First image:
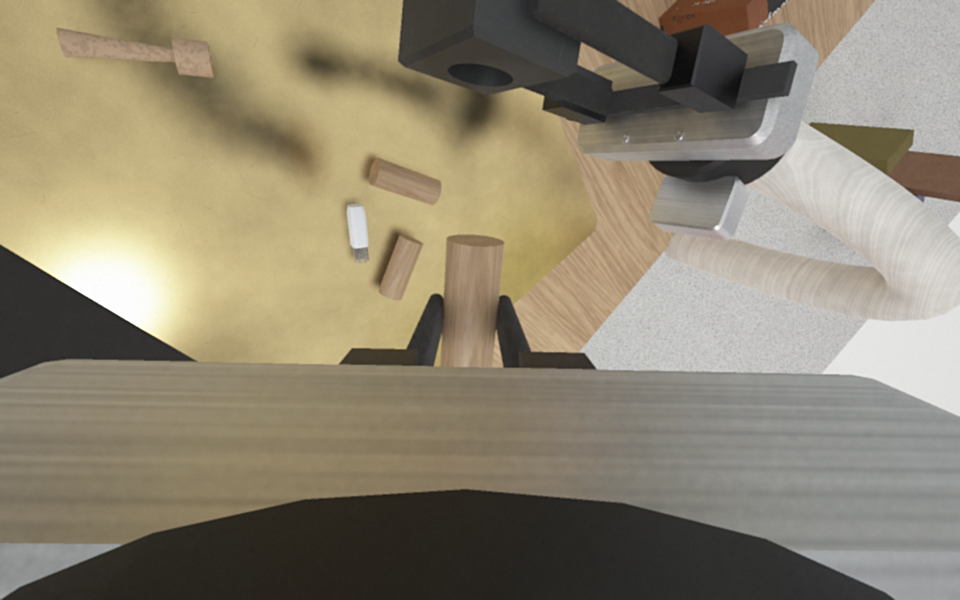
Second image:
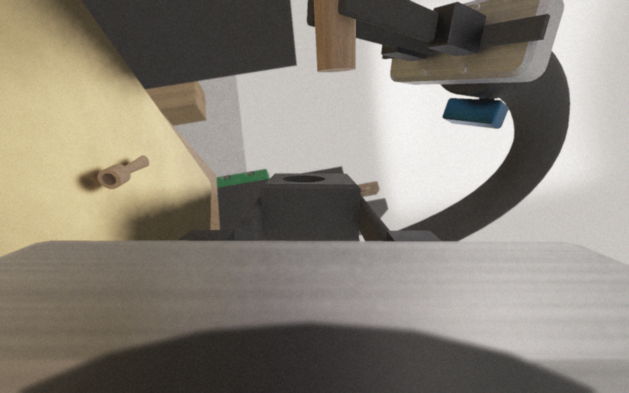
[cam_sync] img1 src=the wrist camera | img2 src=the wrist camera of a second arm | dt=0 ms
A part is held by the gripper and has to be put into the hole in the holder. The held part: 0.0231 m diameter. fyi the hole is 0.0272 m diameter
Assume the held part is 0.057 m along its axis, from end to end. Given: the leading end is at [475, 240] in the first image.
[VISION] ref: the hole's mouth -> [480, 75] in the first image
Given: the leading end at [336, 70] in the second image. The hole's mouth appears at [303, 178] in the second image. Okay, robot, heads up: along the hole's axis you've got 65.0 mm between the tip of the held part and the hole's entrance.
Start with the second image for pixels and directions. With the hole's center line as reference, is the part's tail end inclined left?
yes

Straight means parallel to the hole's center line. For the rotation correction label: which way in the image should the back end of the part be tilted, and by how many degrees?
Right, 3.7°

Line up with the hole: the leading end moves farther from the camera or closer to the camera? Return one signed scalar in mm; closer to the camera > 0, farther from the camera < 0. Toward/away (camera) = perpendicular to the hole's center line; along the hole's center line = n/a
+6

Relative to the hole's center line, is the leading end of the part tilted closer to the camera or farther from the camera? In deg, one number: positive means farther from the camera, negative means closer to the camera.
+7.0

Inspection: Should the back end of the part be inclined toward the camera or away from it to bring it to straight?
The back end should be inclined 7.0° away from the camera.
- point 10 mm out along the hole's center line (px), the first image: [477, 101]
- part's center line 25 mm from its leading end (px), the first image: [471, 299]
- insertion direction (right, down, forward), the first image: [0.14, -0.97, -0.21]
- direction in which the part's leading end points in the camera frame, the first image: [0.08, -0.94, -0.33]
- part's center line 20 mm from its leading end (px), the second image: [335, 32]
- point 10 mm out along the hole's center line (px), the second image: [303, 162]
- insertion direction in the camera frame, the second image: [-0.01, 0.97, 0.22]
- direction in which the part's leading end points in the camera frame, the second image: [0.06, 0.94, 0.34]
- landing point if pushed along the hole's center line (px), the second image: [333, 177]
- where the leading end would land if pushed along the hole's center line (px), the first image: [499, 62]

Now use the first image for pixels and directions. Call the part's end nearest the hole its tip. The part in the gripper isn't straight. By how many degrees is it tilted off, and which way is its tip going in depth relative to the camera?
7.1°, tip toward the camera
